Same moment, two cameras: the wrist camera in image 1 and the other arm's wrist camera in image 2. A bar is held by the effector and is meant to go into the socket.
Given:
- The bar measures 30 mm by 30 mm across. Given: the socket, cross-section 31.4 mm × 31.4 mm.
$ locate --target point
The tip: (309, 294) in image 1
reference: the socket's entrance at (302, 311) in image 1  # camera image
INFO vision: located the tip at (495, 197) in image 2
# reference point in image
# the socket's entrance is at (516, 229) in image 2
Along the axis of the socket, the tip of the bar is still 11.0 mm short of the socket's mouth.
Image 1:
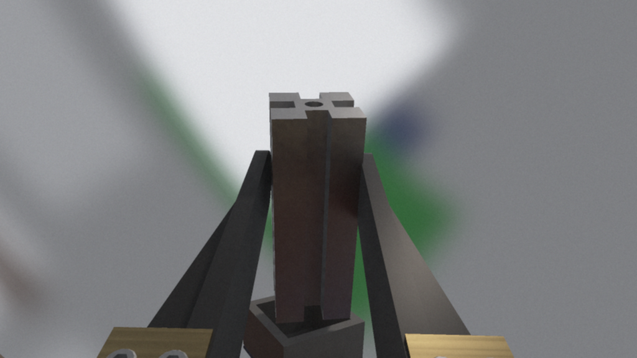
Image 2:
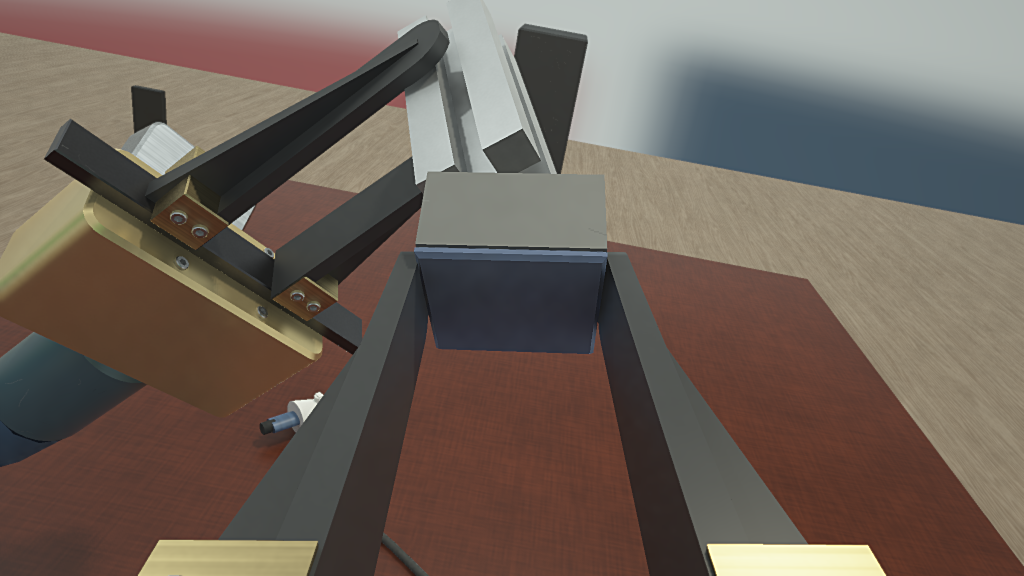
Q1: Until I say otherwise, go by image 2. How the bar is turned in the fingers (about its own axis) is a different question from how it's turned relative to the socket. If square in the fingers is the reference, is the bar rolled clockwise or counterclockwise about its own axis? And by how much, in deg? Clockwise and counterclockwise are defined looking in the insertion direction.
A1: counterclockwise, 8°

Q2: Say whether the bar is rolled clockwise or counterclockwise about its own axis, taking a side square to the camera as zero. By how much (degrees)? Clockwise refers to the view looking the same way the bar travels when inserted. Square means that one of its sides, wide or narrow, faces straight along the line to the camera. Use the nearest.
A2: clockwise, 16°

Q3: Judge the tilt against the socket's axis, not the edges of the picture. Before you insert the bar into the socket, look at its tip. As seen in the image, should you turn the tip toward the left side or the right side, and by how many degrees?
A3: The left side, 12 degrees

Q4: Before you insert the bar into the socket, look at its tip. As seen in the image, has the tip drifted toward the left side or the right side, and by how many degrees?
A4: The right side, 12 degrees

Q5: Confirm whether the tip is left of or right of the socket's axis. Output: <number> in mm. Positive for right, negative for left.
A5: -5.9

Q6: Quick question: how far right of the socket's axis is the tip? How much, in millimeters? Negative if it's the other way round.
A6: -5.9

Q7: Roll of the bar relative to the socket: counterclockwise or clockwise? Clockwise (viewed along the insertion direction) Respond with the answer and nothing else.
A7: clockwise

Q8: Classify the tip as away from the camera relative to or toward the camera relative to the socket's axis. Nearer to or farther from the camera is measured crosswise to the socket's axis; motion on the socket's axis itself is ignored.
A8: away

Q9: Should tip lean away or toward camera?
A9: away

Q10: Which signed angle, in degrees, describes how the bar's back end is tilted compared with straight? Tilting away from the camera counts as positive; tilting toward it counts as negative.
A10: +10°
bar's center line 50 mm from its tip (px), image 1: (311, 193)
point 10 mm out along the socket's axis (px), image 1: (303, 291)
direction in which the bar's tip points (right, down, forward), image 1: [-0.03, 0.89, 0.45]
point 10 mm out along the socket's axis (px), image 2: (518, 199)
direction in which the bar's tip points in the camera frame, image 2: [0.16, 0.70, -0.69]
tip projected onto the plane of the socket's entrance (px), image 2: (493, 230)
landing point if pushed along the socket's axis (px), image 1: (308, 318)
